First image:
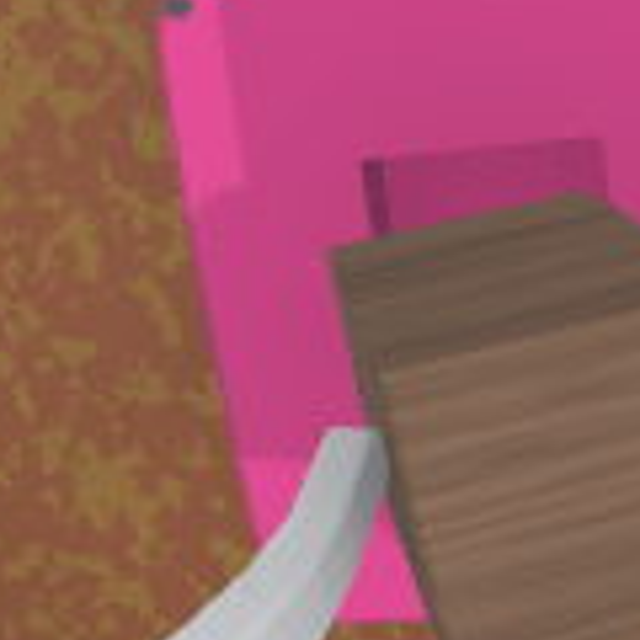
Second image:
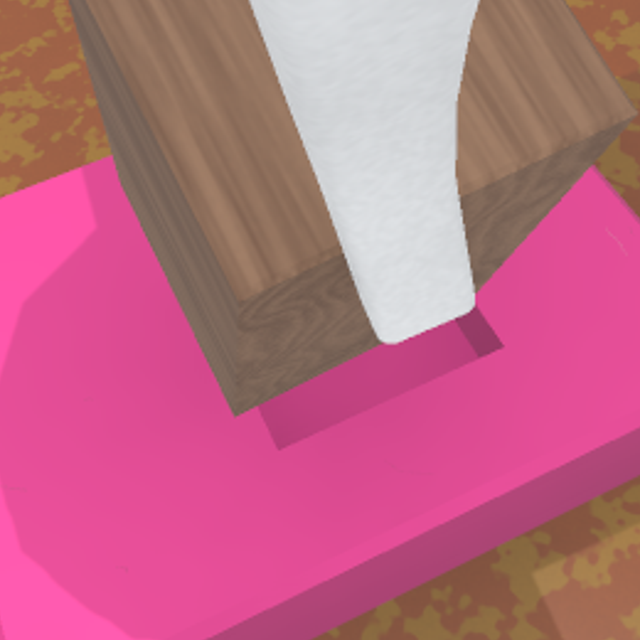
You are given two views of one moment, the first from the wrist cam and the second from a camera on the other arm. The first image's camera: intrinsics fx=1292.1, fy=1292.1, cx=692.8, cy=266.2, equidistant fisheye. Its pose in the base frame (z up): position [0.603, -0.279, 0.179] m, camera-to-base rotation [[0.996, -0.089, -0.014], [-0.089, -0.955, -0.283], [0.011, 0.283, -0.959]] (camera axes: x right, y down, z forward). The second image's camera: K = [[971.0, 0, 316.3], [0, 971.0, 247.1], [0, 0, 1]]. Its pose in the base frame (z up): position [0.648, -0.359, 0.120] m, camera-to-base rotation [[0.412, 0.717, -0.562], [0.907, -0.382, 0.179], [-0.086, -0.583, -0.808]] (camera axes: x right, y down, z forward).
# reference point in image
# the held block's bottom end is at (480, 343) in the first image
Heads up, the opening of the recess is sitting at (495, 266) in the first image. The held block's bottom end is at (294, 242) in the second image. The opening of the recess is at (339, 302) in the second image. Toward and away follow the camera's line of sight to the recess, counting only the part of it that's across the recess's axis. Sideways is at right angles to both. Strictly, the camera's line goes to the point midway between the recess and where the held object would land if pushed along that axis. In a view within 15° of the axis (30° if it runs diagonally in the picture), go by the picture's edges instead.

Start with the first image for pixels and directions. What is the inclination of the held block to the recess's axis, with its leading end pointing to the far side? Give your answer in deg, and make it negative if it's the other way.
12
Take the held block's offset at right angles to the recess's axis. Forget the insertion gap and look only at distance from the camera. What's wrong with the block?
Too far from the camera.
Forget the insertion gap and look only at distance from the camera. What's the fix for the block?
Move it toward the camera.
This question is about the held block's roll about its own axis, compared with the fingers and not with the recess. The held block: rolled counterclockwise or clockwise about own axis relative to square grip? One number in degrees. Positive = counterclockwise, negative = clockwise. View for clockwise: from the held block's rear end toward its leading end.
9
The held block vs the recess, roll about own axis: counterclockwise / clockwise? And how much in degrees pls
counterclockwise, 3°
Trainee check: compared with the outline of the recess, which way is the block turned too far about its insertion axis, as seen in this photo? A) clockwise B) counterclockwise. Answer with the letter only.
B
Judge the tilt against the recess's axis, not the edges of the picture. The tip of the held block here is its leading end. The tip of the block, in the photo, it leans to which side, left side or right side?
left
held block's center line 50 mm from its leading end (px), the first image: (576, 470)
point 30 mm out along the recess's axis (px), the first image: (464, 331)
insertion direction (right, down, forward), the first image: [-0.01, -0.28, 0.96]
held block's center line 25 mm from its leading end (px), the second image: (308, 174)
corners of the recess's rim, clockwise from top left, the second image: (190, 262), (391, 179), (504, 347), (278, 450)
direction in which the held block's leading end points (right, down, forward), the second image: [-0.09, 0.31, 0.95]
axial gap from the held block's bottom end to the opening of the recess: 19 mm
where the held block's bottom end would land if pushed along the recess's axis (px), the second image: (307, 315)
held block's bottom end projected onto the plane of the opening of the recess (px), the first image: (498, 300)
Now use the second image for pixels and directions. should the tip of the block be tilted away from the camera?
no
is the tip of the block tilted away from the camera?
yes
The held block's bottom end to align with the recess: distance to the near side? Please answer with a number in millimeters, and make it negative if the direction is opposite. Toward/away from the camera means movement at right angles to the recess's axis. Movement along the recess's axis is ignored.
-1
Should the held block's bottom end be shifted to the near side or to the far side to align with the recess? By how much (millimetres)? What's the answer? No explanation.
far side, 1 mm
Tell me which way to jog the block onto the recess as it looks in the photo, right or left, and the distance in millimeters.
Right, 5 millimeters
